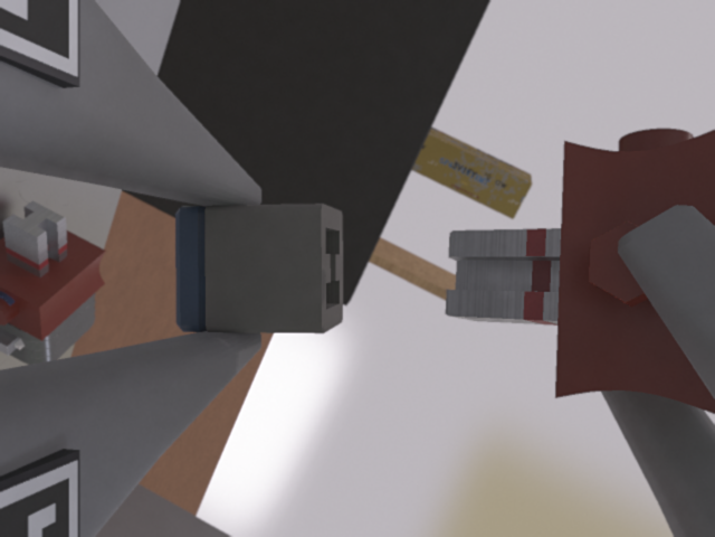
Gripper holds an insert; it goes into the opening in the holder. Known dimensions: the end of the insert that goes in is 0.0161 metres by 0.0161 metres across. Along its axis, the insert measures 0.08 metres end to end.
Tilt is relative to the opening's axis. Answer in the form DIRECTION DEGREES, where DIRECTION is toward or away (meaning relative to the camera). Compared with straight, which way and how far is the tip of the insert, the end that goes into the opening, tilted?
away 20.2

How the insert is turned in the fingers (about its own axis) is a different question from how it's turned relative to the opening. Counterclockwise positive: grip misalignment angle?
+7.7°

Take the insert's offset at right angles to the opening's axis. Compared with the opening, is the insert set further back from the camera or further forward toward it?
Further forward

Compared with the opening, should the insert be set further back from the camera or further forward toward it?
Further back

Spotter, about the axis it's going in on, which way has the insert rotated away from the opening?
Clockwise

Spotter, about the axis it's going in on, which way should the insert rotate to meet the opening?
Counterclockwise

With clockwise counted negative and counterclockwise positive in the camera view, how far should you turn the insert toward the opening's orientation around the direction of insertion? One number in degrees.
+8.4°

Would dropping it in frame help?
No

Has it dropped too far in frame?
Yes

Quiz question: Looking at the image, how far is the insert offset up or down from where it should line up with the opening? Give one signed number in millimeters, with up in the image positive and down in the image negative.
-2.1 mm
